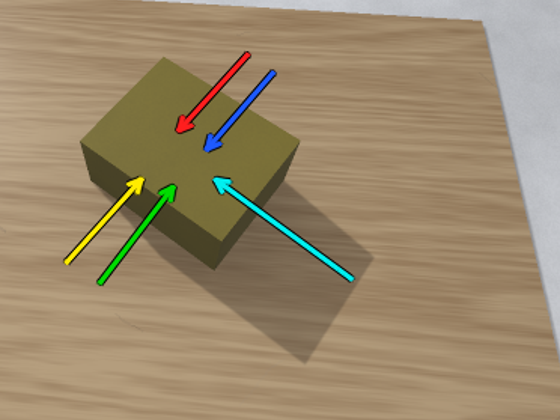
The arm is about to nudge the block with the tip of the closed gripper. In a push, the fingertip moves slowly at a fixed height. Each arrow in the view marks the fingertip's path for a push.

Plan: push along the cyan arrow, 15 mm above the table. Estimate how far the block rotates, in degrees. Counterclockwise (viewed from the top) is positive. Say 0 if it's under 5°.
0
